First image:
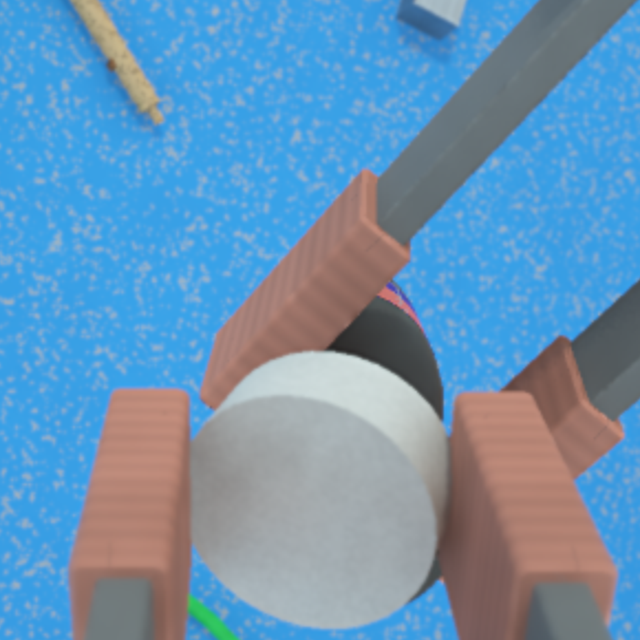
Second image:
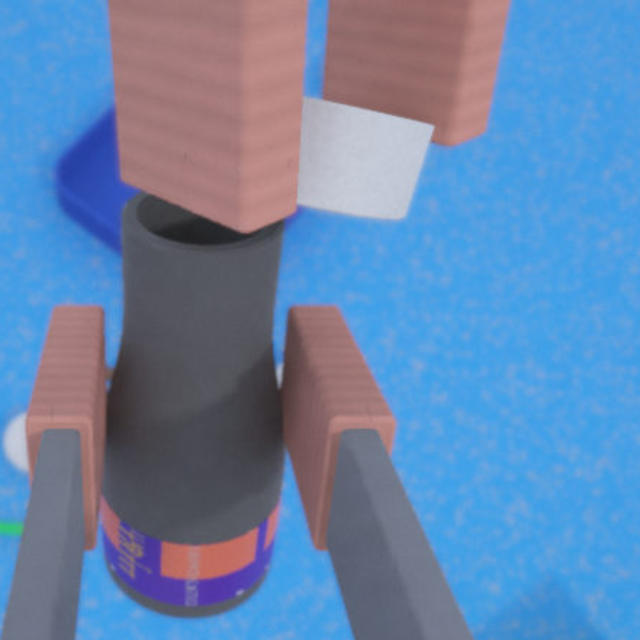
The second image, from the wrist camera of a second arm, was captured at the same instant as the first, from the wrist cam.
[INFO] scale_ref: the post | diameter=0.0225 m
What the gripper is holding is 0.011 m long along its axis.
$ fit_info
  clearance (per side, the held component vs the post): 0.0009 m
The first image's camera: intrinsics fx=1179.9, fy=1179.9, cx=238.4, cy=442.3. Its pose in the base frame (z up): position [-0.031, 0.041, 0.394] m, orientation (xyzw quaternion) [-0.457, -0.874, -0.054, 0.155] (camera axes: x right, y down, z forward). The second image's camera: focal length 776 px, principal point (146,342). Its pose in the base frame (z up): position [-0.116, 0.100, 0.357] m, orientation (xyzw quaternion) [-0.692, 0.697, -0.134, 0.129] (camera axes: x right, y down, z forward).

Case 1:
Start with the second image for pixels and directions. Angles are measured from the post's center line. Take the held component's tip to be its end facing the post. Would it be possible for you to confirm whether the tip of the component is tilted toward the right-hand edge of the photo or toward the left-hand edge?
It is tilted toward the left-hand edge.
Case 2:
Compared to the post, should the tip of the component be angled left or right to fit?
Right.
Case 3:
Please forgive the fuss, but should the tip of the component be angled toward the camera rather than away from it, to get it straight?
No
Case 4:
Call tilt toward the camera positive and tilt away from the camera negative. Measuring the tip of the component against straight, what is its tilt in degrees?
+19°
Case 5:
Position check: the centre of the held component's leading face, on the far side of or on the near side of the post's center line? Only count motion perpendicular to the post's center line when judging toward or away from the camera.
near side
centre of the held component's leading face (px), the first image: (333,466)
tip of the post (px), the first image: (363,535)
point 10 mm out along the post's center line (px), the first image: (371,577)
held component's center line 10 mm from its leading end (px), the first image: (305,512)
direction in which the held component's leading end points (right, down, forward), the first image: [0.35, -0.46, 0.82]
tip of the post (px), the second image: (202,212)
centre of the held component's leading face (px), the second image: (293,191)
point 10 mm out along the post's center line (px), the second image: (206,142)
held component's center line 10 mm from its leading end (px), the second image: (315,109)
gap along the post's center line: 6.2 mm
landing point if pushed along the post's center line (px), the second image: (288,234)
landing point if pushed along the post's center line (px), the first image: (330,444)
